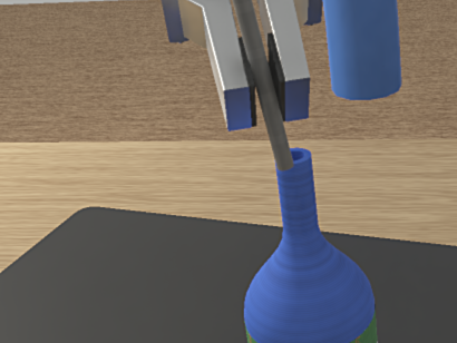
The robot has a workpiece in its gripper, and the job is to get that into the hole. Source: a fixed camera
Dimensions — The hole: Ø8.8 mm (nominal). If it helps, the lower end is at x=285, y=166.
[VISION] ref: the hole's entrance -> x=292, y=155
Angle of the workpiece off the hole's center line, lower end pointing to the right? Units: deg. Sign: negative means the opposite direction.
7
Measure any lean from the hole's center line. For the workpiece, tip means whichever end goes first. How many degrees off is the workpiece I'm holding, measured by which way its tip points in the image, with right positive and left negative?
7°
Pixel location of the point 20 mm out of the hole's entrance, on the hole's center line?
x=287, y=106
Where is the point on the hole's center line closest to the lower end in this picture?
x=292, y=154
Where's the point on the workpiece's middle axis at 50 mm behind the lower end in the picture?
x=251, y=36
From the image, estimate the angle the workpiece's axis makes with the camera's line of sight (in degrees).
63°
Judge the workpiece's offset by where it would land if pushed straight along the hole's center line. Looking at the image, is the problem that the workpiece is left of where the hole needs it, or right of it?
It's left of it.
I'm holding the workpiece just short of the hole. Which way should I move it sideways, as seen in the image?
Right.
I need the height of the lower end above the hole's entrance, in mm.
0.5 mm
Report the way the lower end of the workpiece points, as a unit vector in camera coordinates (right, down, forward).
[0.19, 0.90, 0.40]
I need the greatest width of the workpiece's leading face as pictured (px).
17 px
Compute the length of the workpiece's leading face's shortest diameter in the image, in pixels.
8 px
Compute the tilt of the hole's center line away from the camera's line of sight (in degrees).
64°
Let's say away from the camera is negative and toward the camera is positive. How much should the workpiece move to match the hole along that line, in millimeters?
-9.2 mm
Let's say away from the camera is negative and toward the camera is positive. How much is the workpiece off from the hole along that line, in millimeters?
+9.2 mm
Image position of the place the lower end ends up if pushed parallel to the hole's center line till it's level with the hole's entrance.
x=285, y=167
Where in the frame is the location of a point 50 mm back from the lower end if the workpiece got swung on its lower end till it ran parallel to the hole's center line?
x=270, y=33
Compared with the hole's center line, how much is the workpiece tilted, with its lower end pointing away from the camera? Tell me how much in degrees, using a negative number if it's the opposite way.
1
